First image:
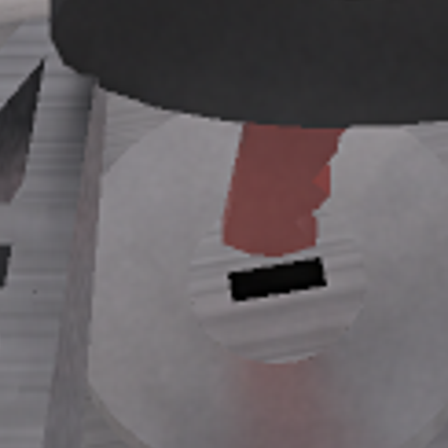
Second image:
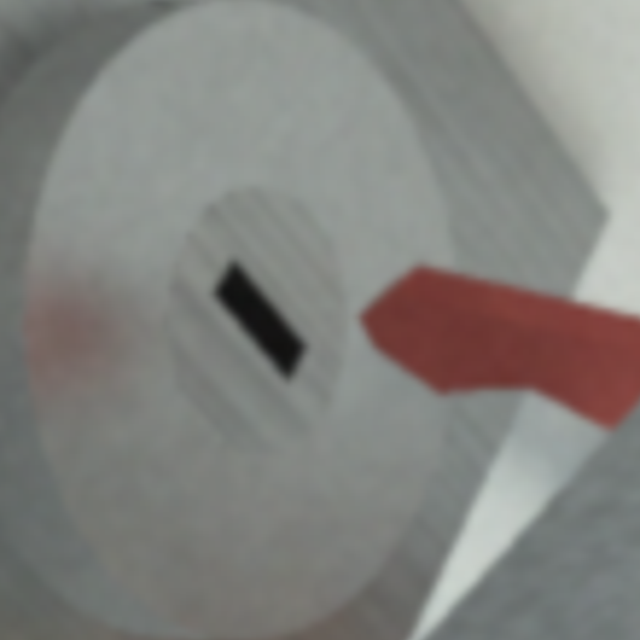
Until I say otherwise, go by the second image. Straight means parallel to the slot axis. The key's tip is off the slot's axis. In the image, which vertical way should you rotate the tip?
Down
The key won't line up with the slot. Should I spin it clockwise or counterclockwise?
Spin it 10° counterclockwise.
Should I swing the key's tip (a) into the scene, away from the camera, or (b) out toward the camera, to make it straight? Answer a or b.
b
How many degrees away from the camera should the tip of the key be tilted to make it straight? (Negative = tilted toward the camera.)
-3°
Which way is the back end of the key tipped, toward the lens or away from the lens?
Toward the lens
